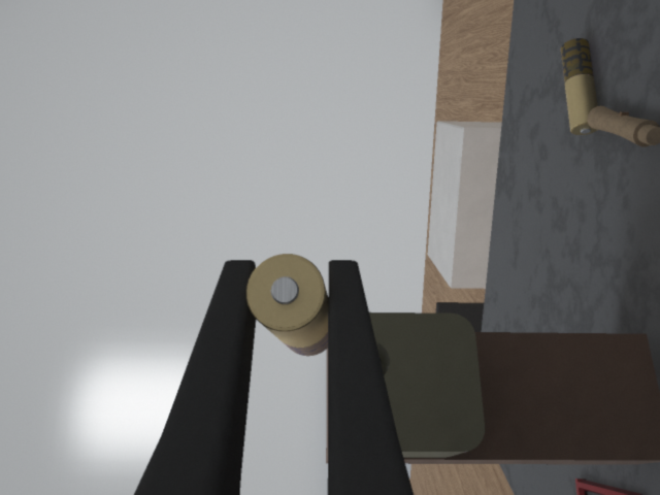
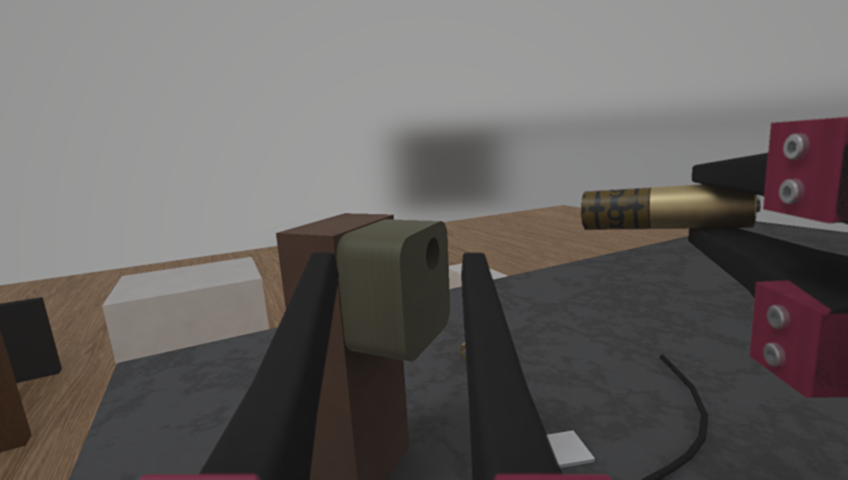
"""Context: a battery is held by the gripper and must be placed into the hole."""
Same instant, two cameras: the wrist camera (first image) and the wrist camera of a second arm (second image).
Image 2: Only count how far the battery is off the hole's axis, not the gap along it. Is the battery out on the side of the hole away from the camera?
No
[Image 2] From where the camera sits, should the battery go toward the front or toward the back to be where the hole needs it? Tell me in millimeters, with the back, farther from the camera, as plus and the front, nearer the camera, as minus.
+11 mm
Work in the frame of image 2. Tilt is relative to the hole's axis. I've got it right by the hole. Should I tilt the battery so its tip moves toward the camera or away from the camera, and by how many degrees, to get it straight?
Tip toward the camera, 9°
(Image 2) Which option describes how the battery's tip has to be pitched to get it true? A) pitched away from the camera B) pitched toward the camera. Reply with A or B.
B
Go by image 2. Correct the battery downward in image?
Yes
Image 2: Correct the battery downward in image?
Yes
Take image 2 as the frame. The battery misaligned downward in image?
No
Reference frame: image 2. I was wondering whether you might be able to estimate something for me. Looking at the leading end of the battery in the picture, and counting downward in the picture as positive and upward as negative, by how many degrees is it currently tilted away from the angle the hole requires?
+3°
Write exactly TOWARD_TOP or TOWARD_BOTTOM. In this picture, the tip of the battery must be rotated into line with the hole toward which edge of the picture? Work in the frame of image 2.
TOWARD_TOP
